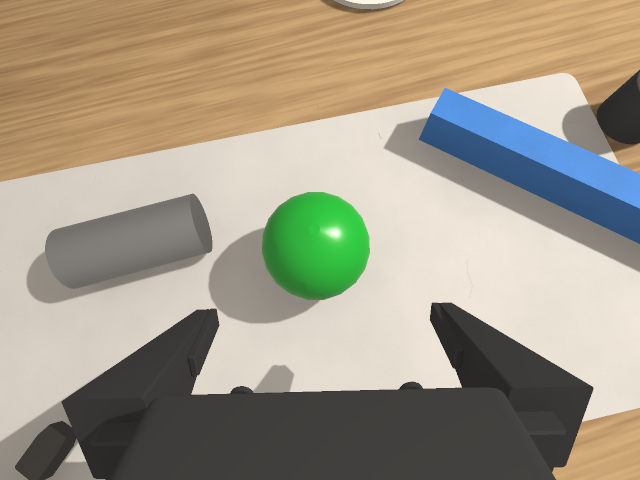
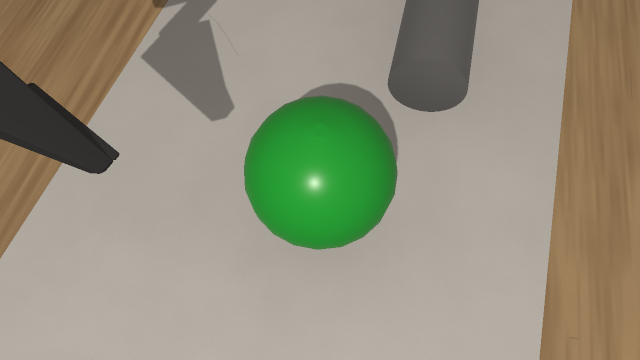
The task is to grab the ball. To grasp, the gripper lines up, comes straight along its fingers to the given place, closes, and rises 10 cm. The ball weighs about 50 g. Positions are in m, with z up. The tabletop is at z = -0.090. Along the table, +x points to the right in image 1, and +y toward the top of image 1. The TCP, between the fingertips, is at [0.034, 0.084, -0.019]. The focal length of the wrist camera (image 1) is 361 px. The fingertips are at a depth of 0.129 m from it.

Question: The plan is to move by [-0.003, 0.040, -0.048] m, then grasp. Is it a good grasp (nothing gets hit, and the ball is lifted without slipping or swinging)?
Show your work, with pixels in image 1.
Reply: Open fingertips: [246, 245] and [392, 241]
Their height above the table: 0.023 m
Way in: clear.
The fingers overlap it by 0.032 m from their tips.
Width at the pads: 0.053 m
Once gripped, the pads press on it head-on.
Weight: about 50 g
Center of mass: [315, 245]
The pads can hold that.
Answer: Yes
